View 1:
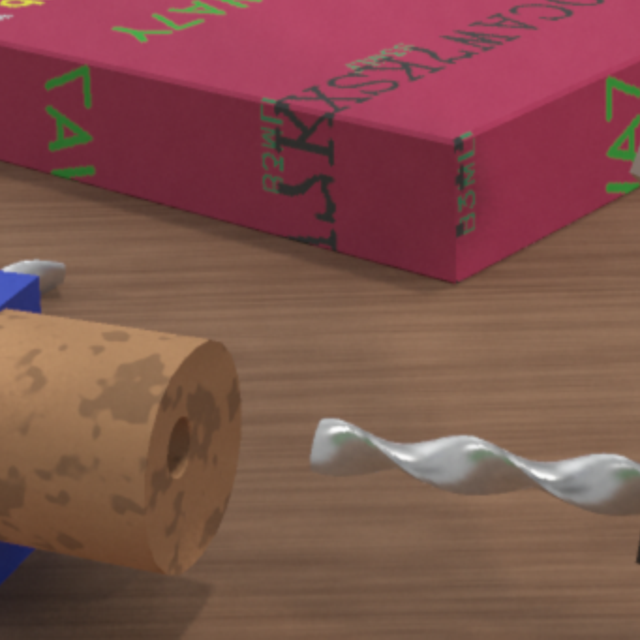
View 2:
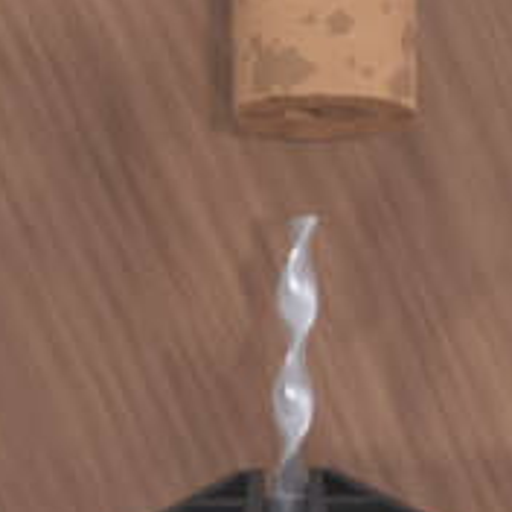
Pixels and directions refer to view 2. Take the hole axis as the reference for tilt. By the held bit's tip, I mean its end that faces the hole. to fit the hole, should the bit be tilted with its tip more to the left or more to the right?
left
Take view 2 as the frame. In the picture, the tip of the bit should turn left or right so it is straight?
left
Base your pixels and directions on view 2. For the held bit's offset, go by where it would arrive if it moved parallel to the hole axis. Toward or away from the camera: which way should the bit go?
Away from the camera
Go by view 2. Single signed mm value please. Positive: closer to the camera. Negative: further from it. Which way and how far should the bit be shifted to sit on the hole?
-2.5
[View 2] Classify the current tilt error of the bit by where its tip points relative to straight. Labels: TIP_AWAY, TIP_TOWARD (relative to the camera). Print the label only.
TIP_AWAY
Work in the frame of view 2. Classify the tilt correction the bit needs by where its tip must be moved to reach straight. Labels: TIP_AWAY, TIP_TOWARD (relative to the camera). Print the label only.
TIP_TOWARD
